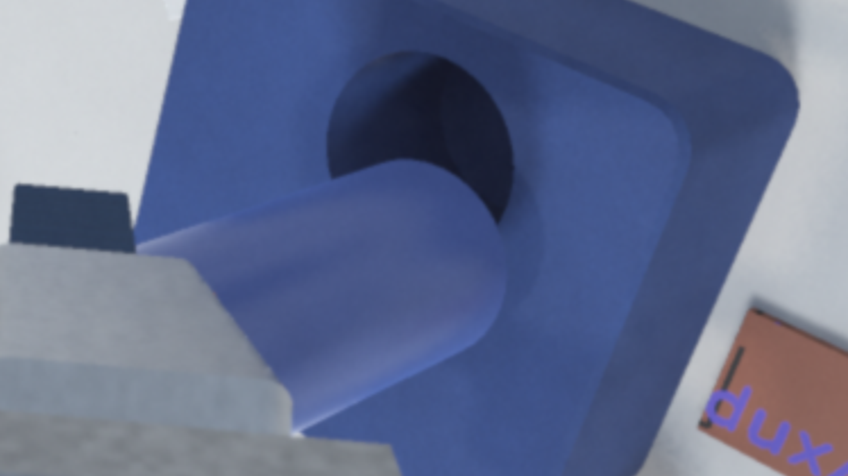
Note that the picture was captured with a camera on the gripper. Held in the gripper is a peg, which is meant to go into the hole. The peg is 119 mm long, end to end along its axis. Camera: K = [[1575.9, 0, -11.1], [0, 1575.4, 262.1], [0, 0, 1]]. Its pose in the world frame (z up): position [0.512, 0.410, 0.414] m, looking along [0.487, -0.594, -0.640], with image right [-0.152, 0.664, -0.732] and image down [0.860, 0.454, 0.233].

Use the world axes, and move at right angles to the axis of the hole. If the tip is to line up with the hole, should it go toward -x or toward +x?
-x
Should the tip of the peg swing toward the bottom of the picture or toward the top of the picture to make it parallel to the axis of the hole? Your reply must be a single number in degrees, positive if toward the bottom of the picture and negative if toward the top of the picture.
0
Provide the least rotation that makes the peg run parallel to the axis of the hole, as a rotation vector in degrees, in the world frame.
[0, 0, 0]
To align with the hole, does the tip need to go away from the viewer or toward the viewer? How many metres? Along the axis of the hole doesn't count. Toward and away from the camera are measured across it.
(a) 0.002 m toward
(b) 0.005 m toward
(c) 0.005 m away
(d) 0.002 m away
d
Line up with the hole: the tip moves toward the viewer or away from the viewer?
away
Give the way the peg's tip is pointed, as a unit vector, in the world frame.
[0.00, 0.00, -1.00]
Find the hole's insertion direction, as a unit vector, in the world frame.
[0.00, 0.00, -1.00]
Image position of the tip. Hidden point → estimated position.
[421, 256]
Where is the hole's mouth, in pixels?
[415, 157]
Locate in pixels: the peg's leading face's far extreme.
[354, 279]
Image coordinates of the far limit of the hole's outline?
[335, 190]
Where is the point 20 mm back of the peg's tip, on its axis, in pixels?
[346, 287]
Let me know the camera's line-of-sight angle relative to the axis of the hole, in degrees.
35
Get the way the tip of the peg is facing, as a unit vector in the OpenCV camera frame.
[0.73, -0.23, 0.64]
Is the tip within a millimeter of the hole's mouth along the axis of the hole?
no
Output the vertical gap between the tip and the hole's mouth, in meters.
0.012
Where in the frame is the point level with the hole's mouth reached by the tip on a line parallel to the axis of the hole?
[461, 239]
